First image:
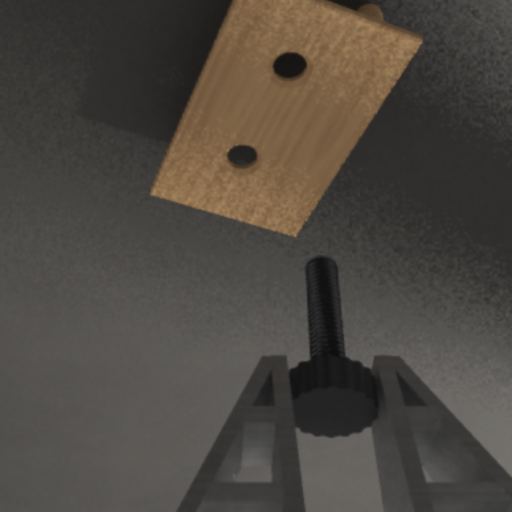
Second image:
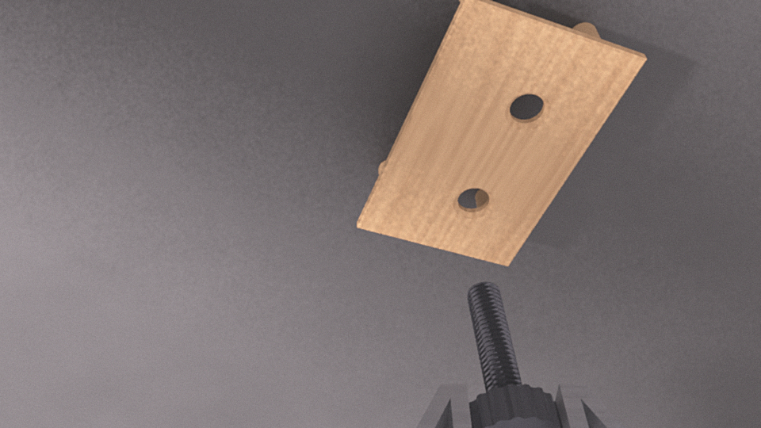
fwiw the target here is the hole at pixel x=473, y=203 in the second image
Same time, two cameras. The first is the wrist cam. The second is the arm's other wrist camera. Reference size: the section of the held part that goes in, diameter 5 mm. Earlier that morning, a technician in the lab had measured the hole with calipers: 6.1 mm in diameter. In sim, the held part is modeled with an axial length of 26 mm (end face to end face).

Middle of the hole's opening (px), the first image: (290, 69)
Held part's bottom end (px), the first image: (321, 265)
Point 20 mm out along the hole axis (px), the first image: (297, 138)
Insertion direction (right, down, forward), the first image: [0.03, -0.67, 0.74]
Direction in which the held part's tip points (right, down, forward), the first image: [0.06, -0.67, 0.74]
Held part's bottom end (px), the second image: (483, 292)
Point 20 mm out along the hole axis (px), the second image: (487, 278)
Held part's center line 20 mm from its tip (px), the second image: (507, 406)
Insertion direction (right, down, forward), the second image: [-0.03, -0.66, 0.75]
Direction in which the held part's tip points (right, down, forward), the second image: [-0.06, -0.65, 0.76]
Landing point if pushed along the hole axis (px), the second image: (458, 149)
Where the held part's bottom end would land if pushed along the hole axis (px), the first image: (304, 128)
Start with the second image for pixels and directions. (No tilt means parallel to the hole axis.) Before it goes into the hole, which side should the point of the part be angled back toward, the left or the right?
It should be angled back toward the right.
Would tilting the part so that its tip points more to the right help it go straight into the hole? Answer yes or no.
yes
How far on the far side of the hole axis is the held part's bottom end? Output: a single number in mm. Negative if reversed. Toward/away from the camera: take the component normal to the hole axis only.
-13
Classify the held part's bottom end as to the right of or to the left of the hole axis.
Left
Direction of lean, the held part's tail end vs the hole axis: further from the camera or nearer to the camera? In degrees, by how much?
0°
